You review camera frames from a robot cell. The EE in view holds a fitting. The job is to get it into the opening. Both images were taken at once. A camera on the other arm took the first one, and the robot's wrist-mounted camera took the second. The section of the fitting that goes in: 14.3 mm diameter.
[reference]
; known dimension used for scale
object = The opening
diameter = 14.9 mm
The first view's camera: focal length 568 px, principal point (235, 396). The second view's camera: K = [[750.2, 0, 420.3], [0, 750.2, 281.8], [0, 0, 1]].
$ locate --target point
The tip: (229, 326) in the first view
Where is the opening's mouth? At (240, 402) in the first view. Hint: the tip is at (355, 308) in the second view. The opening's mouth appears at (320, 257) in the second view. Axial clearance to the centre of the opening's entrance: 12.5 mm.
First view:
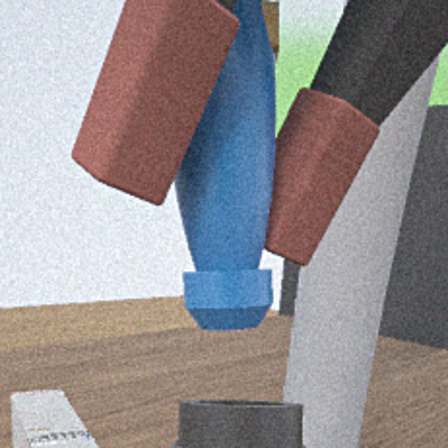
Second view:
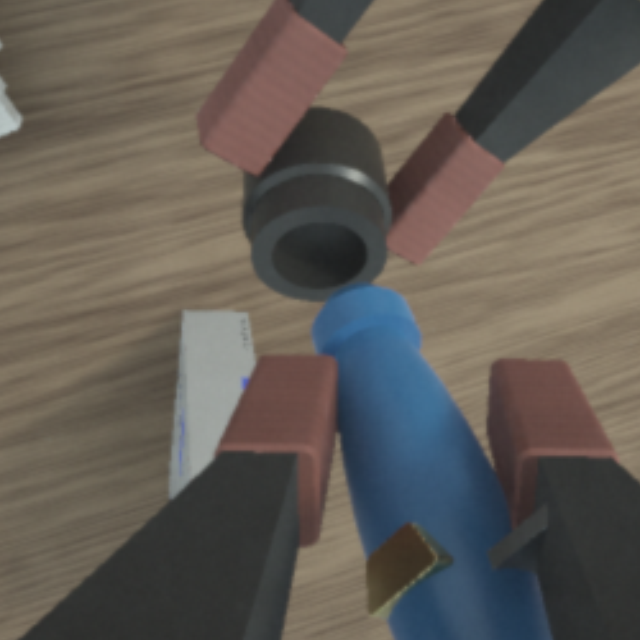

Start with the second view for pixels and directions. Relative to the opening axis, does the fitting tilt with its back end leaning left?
no
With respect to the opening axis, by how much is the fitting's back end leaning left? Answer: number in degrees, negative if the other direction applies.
-10
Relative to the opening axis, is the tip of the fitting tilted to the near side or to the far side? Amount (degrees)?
far side, 5°
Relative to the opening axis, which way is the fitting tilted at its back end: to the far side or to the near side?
near side
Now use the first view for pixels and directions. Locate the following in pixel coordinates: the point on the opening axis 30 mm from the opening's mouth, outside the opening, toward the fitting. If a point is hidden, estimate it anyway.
(245, 225)
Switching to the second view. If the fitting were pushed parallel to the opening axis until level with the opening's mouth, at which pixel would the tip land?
(349, 247)
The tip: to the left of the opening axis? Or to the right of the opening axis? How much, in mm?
right, 4.6 mm
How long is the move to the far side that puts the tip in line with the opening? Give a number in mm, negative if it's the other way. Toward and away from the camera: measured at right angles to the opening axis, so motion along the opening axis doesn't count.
+1.8
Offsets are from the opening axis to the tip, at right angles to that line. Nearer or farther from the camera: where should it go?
farther
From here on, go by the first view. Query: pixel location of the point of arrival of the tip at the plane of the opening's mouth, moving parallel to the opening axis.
(227, 403)
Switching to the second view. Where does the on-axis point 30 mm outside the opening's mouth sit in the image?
(330, 422)
